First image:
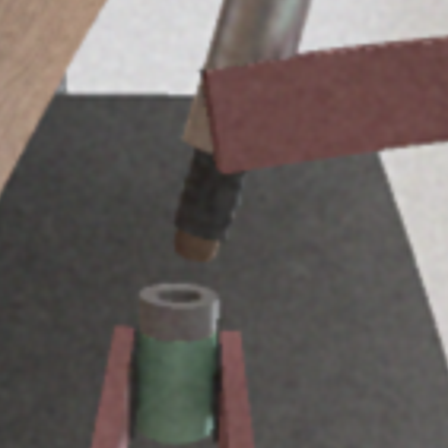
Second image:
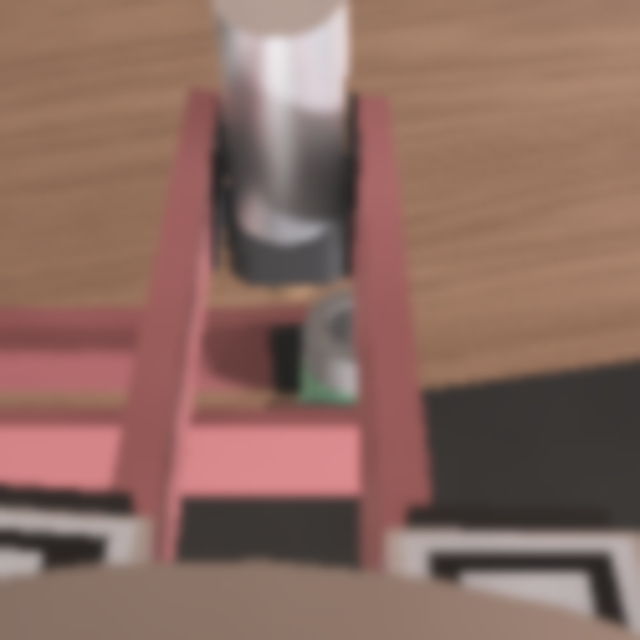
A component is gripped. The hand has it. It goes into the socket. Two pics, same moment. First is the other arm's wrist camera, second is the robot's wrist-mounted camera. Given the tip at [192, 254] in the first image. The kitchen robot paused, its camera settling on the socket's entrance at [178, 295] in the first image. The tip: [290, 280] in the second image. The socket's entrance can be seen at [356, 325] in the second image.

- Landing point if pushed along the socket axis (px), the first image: [190, 312]
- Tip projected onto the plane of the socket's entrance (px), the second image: [287, 332]
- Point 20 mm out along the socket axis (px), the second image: [367, 218]

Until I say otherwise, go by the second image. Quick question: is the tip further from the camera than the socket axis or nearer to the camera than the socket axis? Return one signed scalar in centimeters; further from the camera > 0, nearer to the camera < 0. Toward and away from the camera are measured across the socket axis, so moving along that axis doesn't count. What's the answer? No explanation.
-0.2

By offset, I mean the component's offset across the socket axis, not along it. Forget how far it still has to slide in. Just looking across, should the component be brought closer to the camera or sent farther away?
farther away

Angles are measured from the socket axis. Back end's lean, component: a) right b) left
b
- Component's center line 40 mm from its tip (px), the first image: [260, 24]
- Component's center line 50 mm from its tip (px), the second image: [279, 18]

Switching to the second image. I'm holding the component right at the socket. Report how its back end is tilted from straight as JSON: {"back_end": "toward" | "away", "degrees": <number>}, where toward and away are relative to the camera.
{"back_end": "toward", "degrees": 13}

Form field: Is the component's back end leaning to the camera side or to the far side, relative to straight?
The back end leans 13° to the camera side.

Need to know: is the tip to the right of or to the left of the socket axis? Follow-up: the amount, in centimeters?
Left, 0.9 cm

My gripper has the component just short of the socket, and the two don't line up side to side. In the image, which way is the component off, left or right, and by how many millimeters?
Left, 9 mm
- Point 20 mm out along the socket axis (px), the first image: [183, 187]
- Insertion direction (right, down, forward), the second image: [-0.04, 0.76, 0.64]
